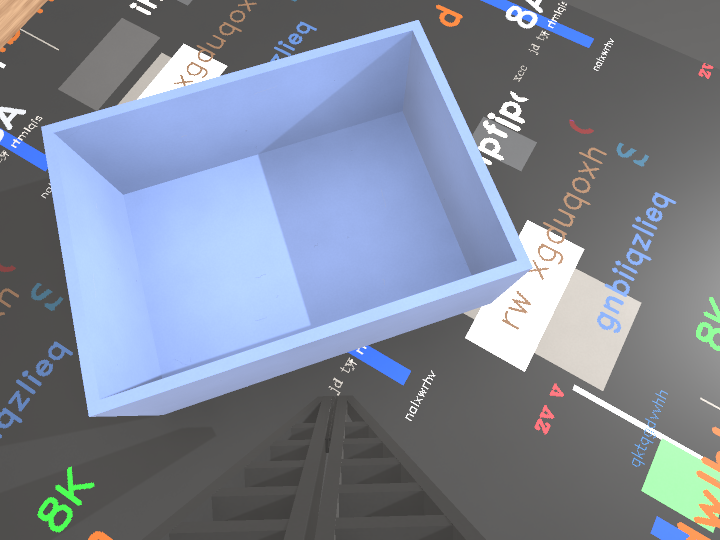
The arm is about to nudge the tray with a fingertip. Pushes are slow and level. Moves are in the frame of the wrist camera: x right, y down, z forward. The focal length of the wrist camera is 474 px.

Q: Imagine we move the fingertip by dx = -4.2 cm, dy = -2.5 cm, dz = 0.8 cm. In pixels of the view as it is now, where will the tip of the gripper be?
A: (219, 325)

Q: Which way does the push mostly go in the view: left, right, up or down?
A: left

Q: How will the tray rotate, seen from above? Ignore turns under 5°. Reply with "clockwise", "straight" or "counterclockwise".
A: clockwise

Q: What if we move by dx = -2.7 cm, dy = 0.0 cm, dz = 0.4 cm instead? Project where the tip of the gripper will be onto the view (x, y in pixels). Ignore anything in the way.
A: (257, 398)

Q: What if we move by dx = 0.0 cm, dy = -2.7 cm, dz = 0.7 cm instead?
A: (336, 318)

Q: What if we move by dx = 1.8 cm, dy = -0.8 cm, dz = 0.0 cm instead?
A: (389, 379)
